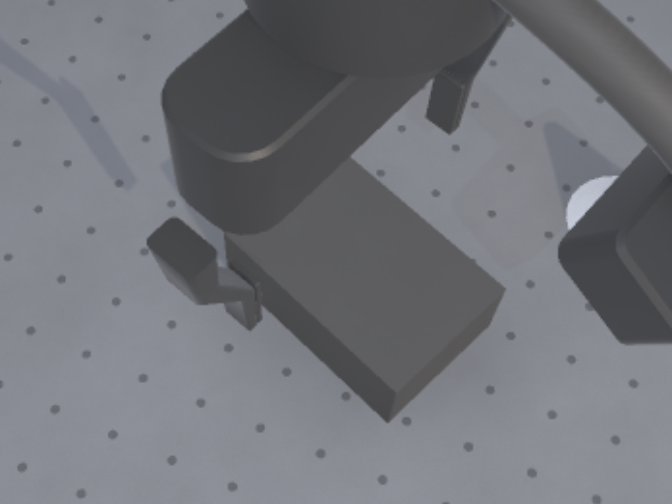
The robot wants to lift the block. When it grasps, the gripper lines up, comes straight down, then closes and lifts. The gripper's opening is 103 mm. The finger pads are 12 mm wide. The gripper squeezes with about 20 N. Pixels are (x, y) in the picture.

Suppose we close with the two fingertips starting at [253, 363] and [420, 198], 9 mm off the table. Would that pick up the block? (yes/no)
yes
